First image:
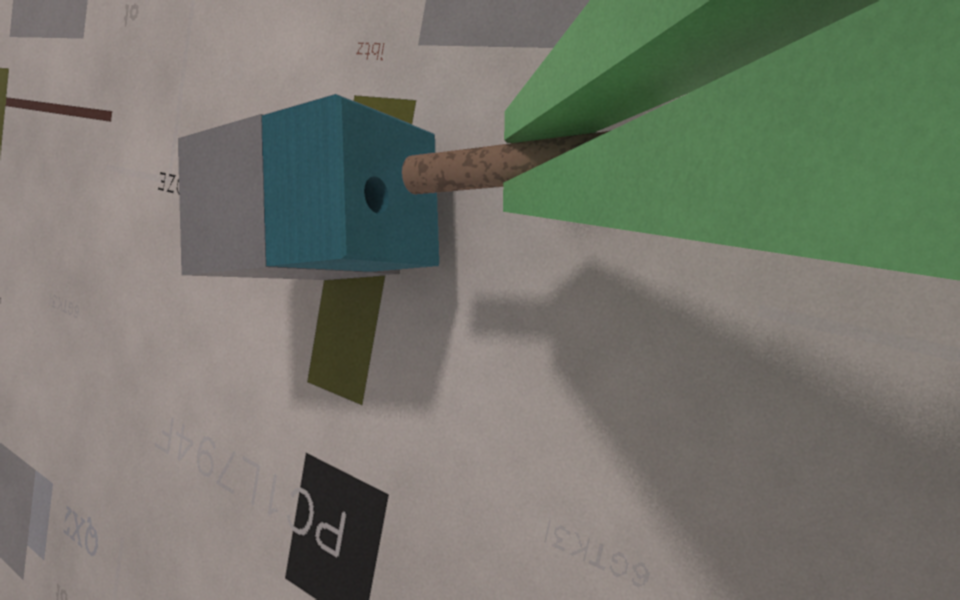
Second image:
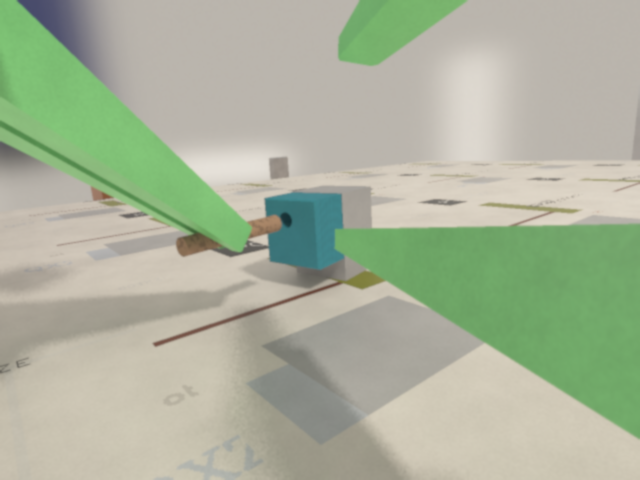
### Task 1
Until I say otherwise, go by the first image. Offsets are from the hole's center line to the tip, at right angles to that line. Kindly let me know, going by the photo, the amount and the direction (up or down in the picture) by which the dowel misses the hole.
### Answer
Up, 2.9 mm

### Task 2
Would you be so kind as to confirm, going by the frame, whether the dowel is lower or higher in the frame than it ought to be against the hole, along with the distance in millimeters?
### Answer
Higher, 2.9 mm

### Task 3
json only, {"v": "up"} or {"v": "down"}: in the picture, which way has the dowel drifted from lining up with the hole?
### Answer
{"v": "up"}

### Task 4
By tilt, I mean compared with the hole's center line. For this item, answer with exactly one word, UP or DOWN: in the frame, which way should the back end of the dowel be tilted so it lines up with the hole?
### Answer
UP

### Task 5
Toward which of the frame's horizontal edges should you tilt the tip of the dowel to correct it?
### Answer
Toward the bottom edge

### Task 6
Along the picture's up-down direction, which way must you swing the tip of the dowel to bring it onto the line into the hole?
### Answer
Downward
